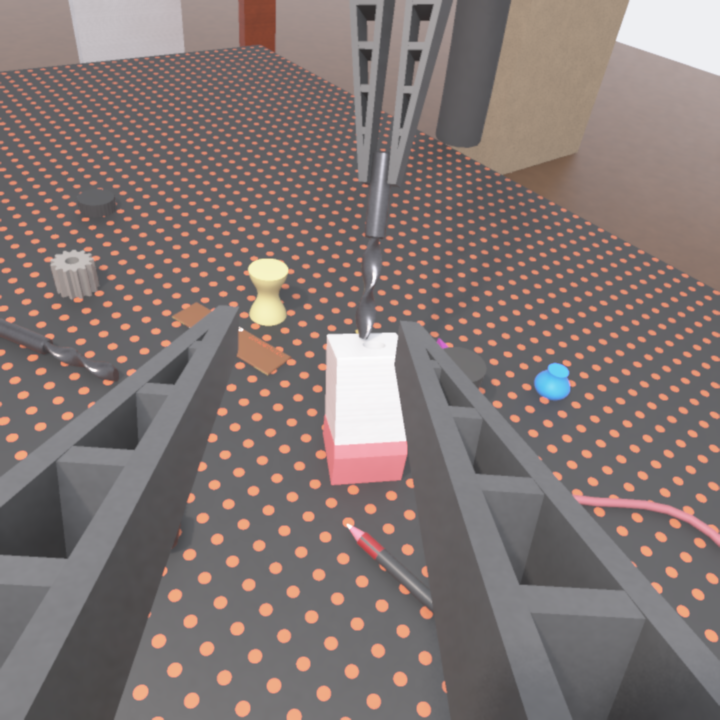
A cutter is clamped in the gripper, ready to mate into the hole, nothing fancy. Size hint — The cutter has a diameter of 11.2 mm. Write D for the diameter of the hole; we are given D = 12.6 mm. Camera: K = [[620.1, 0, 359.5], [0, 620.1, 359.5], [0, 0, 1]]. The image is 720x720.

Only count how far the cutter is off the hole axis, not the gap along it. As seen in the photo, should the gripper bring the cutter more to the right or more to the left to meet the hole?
It should bring it more to the right.
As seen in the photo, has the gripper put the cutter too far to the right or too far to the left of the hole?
It has put it too far to the left.
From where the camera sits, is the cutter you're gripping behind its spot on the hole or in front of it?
Behind
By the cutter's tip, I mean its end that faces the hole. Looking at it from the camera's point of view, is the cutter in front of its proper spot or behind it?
behind
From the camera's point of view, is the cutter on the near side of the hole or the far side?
The far side.
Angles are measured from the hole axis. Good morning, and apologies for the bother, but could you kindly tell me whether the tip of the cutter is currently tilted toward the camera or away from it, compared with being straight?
Toward
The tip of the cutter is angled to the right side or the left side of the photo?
It is angled to the left side.
